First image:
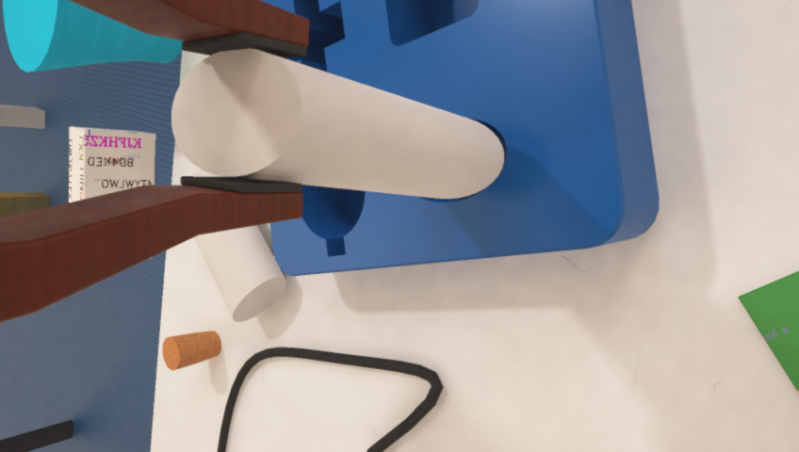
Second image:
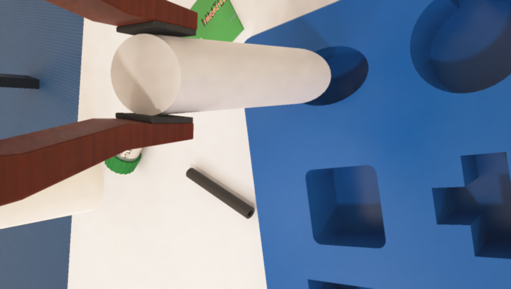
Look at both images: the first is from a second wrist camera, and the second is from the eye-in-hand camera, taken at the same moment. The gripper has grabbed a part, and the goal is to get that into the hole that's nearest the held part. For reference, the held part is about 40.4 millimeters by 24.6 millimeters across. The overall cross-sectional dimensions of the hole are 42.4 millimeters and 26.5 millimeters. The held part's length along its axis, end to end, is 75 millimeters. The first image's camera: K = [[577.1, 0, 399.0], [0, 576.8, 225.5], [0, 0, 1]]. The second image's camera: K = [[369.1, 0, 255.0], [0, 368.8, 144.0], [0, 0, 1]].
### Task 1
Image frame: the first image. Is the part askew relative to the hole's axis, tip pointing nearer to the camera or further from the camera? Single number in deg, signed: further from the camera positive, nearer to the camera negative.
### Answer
+3
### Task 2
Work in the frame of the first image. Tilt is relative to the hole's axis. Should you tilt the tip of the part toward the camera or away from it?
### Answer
toward
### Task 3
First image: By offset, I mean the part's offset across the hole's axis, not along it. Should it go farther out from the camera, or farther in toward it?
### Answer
Farther out from the camera, 8.2 mm.
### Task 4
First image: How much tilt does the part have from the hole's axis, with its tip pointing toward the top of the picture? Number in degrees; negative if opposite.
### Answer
-5
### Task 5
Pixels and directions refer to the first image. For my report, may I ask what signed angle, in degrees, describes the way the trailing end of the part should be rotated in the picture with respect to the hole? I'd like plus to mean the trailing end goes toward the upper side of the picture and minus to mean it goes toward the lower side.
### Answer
-5°
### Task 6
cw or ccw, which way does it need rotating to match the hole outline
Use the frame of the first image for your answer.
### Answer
ccw
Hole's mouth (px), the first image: (449, 161)
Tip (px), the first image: (442, 157)
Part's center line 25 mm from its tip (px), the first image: (390, 146)
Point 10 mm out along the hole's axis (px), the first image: (431, 160)
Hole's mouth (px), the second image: (325, 76)
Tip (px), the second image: (292, 76)
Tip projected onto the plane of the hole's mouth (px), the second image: (310, 79)
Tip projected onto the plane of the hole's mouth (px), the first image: (471, 158)
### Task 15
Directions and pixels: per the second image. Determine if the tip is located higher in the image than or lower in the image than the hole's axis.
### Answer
Lower
